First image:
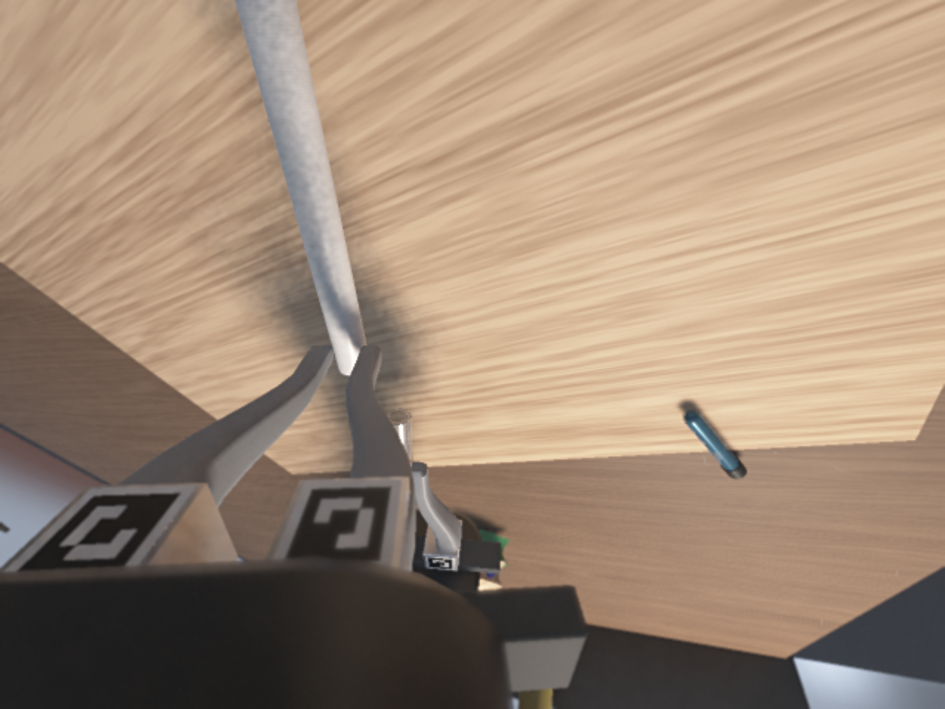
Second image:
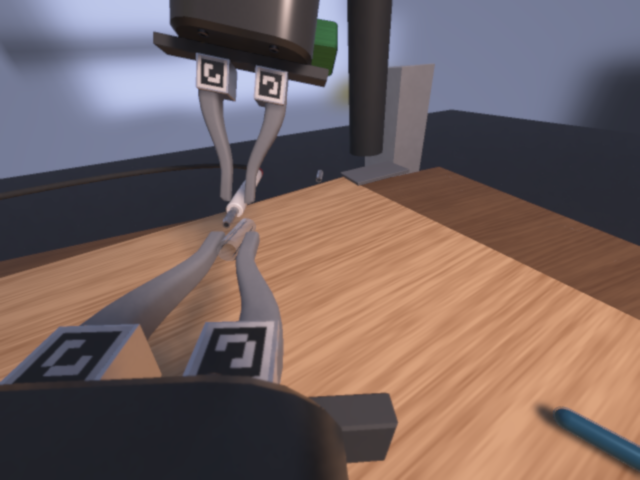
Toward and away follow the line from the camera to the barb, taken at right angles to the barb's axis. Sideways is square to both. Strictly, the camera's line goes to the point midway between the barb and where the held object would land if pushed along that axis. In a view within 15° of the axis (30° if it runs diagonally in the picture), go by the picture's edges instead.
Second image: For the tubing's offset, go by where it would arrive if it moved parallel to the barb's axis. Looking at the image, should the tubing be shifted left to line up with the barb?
Yes

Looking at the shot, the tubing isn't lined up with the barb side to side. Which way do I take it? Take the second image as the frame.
Left

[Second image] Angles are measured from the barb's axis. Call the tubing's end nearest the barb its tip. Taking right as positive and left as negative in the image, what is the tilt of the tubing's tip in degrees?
6°

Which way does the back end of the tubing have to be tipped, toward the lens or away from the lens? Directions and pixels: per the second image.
Away from the lens
